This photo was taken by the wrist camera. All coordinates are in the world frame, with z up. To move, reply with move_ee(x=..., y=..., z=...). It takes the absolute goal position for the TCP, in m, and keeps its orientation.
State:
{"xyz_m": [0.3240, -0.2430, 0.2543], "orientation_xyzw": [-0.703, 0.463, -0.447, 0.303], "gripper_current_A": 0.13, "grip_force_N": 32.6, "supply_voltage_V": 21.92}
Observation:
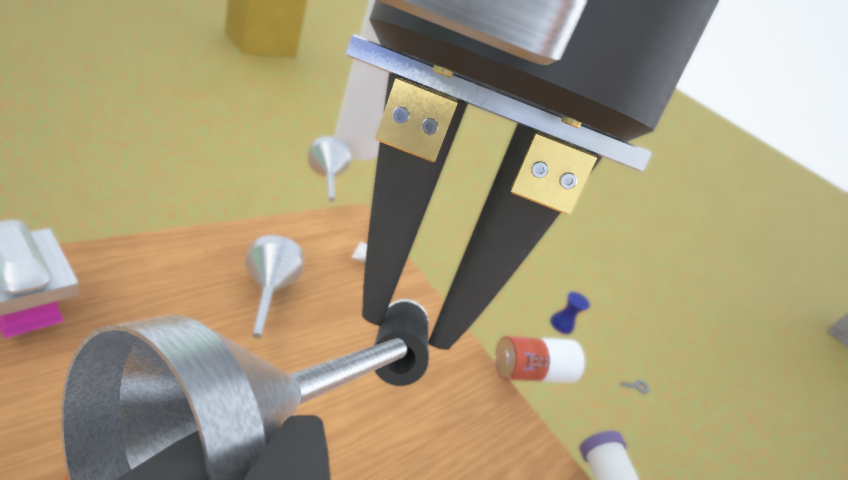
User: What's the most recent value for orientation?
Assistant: [-0.703, 0.463, -0.447, 0.303]

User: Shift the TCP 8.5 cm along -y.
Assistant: move_ee(x=0.3240, y=-0.3280, z=0.2543)
